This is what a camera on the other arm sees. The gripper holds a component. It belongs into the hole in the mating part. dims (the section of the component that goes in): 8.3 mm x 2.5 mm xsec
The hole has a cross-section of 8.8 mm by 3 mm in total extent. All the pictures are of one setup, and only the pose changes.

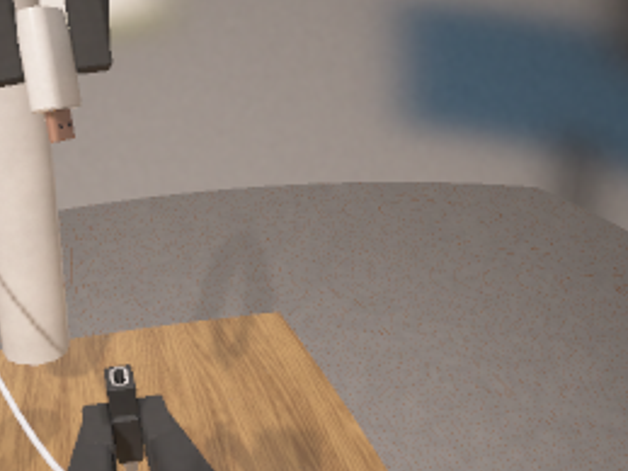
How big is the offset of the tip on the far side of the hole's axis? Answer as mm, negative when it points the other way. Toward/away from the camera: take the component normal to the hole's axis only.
-4.0
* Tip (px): (62, 140)

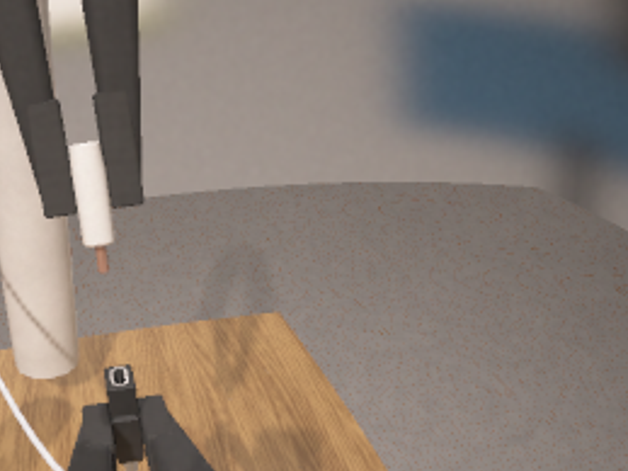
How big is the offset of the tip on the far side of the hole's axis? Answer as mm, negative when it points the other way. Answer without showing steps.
0.0
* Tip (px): (103, 268)

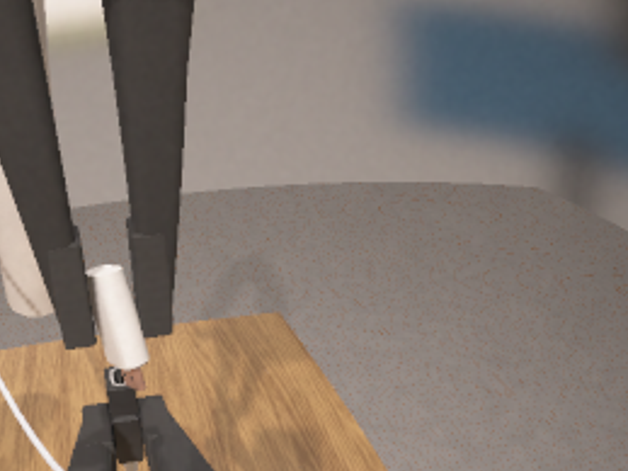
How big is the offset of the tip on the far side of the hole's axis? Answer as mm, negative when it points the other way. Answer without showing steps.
-8.3
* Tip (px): (135, 386)

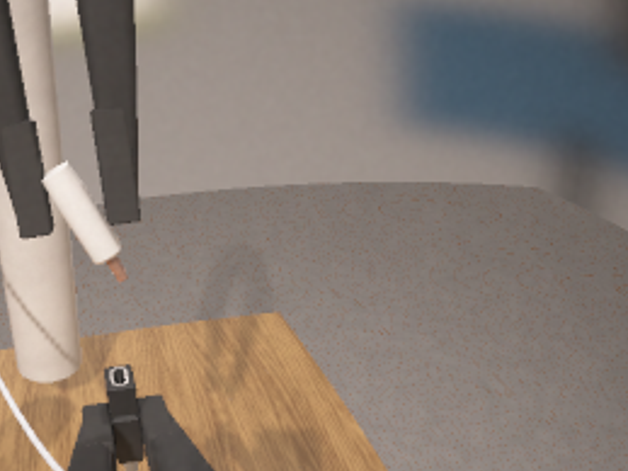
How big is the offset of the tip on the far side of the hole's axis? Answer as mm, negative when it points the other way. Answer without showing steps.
0.2
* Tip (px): (122, 275)

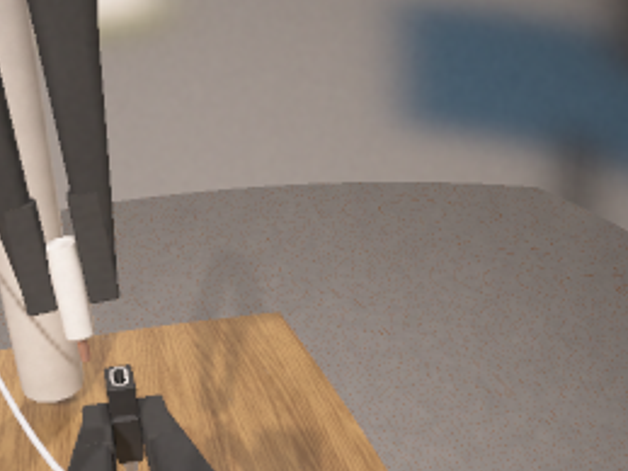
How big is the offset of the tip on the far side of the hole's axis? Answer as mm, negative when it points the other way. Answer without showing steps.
0.5
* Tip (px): (85, 355)

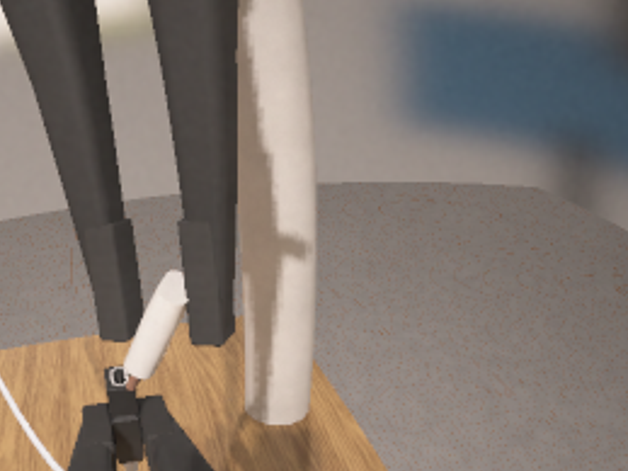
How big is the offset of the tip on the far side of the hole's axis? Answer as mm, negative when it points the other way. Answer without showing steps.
-8.3
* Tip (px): (134, 380)

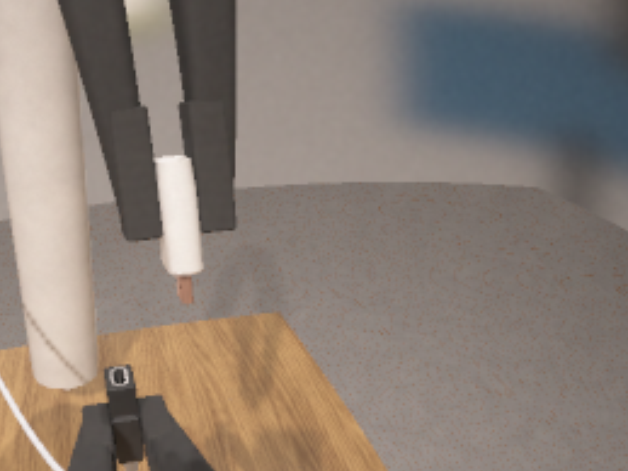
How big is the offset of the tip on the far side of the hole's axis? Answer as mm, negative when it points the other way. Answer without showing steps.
-15.8
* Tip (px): (185, 298)

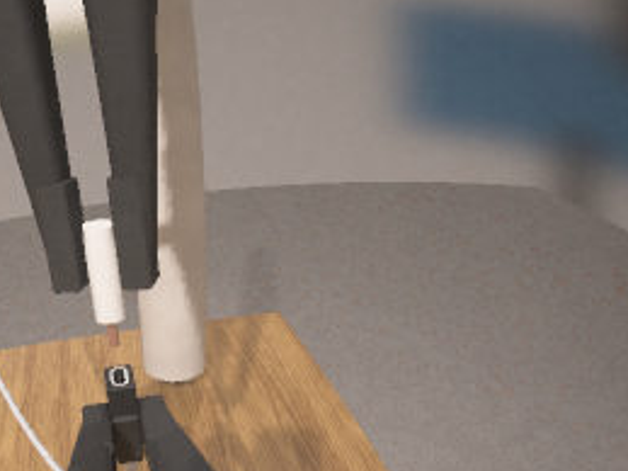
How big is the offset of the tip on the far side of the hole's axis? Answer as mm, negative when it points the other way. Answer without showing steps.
0.0
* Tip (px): (114, 341)
